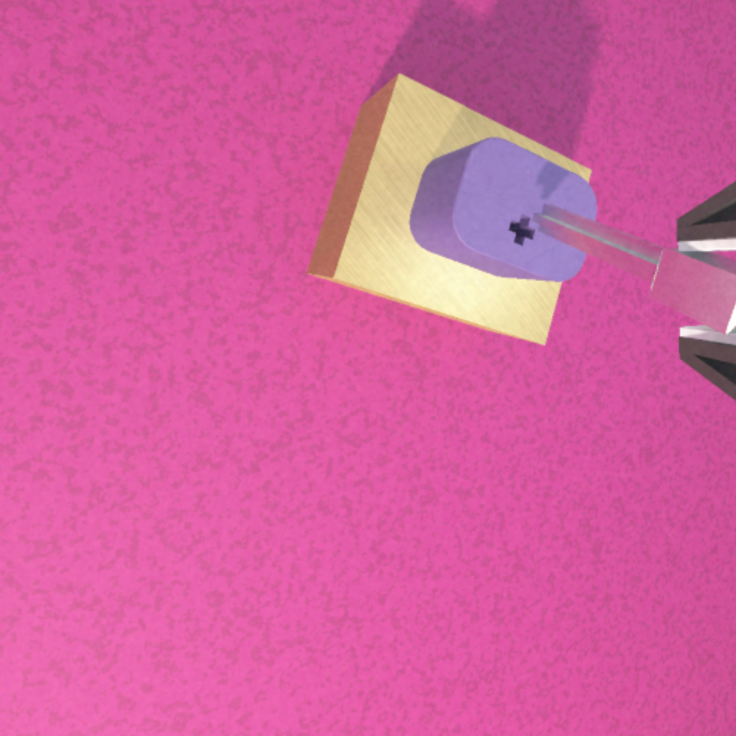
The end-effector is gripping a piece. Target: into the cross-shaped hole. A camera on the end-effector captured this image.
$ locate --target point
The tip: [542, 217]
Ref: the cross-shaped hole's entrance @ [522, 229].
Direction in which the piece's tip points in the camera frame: [-0.43, -0.33, 0.84]
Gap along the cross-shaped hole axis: 8 mm
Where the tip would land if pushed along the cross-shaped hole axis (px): [524, 219]

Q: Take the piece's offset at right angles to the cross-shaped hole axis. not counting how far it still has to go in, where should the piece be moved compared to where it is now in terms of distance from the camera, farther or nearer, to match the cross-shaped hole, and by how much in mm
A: nearer, 1 mm

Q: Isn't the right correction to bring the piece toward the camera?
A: Yes

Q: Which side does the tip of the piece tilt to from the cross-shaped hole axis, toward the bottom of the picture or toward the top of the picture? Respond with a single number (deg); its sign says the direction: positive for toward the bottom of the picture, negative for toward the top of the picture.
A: -19

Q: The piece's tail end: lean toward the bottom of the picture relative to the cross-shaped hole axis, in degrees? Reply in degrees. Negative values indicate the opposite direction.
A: 19

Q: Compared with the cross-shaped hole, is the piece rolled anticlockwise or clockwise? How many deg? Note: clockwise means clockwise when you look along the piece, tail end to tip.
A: 18° anticlockwise

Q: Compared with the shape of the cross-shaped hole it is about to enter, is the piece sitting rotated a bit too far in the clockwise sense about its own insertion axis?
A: No

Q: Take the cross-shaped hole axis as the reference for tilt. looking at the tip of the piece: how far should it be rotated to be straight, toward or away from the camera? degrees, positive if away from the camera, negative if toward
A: +2°
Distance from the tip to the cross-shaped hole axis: 3 mm
